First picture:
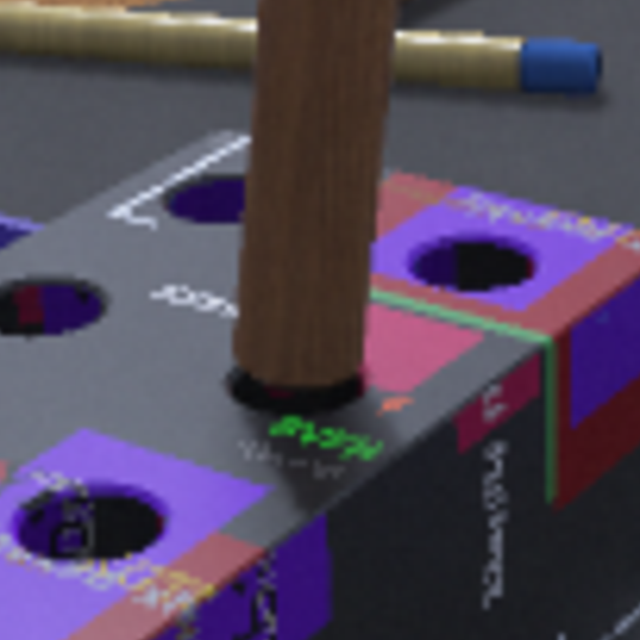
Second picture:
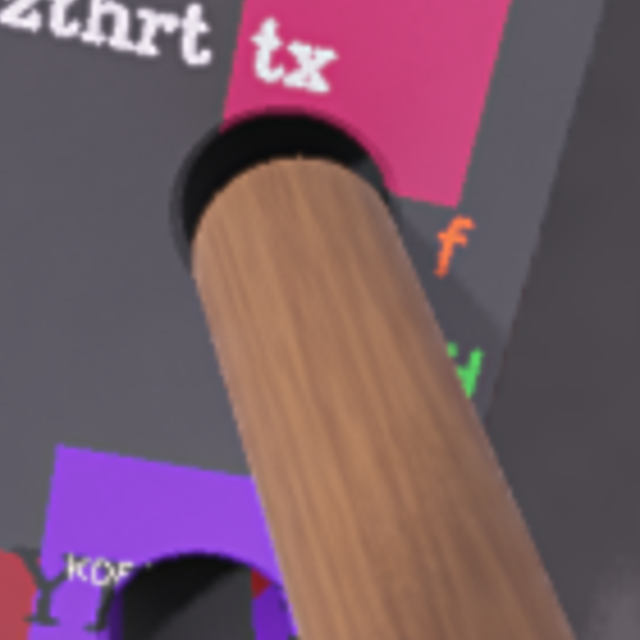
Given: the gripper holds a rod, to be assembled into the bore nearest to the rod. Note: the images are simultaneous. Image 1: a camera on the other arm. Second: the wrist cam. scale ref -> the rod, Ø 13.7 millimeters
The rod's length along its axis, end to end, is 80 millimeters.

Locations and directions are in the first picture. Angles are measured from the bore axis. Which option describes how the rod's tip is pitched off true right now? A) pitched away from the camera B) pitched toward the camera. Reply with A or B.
A
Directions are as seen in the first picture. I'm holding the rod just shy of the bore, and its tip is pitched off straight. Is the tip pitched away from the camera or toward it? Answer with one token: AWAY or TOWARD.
AWAY
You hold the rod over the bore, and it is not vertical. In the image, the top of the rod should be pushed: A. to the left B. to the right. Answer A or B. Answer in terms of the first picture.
A
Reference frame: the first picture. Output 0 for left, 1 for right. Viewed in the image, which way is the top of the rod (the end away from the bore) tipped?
1
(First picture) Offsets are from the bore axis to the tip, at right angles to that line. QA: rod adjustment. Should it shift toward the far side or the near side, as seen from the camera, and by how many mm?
Far side, 1.0 mm
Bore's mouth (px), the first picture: [298, 381]
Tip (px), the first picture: [296, 367]
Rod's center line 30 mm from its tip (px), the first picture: [319, 106]
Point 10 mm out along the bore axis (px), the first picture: [295, 294]
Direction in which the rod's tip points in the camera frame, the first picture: [-0.08, 0.93, 0.35]
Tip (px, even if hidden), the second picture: [292, 246]
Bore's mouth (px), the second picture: [287, 218]
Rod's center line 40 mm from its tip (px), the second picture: [411, 578]
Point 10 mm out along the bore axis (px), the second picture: [294, 288]
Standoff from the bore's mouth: 2.1 mm
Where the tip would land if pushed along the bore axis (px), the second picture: [291, 232]
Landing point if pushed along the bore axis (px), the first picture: [296, 385]
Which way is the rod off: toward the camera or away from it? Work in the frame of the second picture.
Away from the camera, 1.0 mm.
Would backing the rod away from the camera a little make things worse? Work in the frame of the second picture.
Yes
